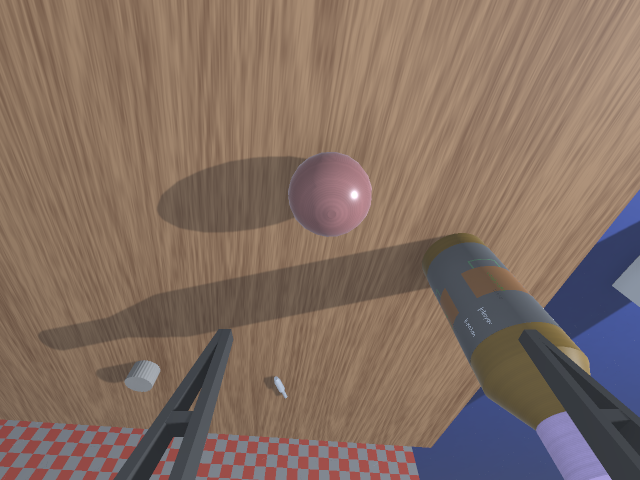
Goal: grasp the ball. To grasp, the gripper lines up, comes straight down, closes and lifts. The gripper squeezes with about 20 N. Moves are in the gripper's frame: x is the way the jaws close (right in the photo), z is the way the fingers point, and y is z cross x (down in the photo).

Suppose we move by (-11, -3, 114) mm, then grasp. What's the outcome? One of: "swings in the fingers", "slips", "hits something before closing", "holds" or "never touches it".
holds

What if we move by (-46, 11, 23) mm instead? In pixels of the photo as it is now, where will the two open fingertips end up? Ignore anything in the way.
(139, 307) and (370, 308)

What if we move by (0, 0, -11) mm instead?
(223, 365) and (543, 364)
